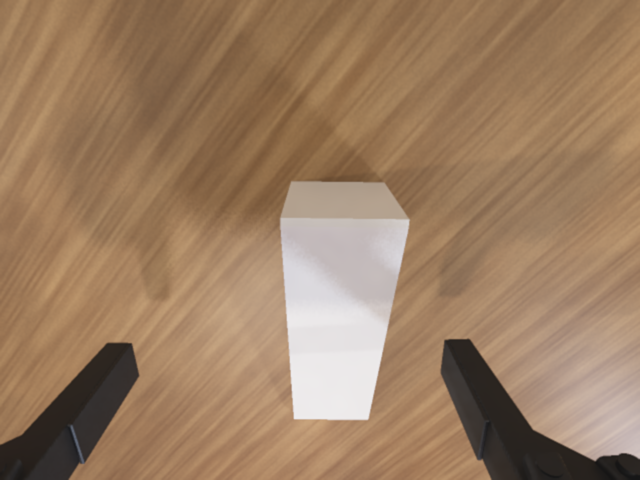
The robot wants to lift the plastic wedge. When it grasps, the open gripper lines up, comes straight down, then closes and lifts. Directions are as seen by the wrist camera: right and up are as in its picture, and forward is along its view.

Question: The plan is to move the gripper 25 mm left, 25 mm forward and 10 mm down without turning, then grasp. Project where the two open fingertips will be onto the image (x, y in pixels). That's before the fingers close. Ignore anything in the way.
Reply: [98, 365] and [350, 362]

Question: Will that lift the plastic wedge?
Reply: No
